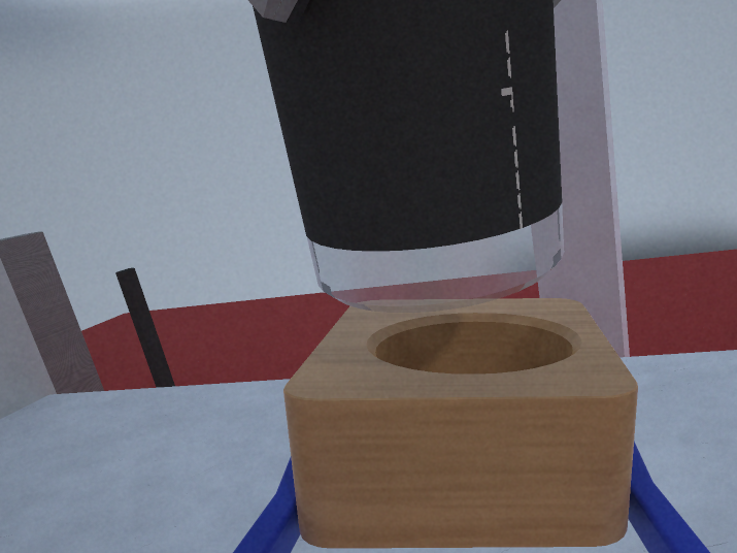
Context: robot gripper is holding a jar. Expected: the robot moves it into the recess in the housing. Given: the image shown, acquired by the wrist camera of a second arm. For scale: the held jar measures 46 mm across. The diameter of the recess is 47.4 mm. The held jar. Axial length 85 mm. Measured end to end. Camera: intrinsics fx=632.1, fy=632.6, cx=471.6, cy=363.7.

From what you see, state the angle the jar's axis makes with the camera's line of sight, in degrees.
72
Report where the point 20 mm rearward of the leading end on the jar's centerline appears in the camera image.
[426, 159]
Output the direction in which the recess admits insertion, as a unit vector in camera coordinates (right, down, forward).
[0.01, 0.95, 0.32]
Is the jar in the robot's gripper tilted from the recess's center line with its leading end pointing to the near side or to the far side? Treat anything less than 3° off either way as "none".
far side
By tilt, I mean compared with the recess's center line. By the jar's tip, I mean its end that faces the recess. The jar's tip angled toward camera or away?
away
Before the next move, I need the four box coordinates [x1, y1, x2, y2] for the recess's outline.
[375, 314, 573, 370]
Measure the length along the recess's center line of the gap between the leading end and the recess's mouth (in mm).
22
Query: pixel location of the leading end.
[441, 268]
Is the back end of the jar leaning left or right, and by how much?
Left, 6°
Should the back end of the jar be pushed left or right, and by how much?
Right, 6°
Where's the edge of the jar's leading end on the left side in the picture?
[332, 281]
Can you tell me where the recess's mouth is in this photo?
[474, 338]
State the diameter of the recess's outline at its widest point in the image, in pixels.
198
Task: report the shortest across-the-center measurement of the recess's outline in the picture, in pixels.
56
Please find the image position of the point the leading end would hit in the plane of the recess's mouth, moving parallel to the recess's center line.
[444, 377]
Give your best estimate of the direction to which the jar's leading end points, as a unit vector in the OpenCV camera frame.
[0.11, 0.88, 0.45]
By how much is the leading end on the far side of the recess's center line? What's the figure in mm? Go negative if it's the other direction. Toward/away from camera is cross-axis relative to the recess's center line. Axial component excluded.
-27
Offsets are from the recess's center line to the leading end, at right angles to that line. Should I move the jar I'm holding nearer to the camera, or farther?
I should move it farther.
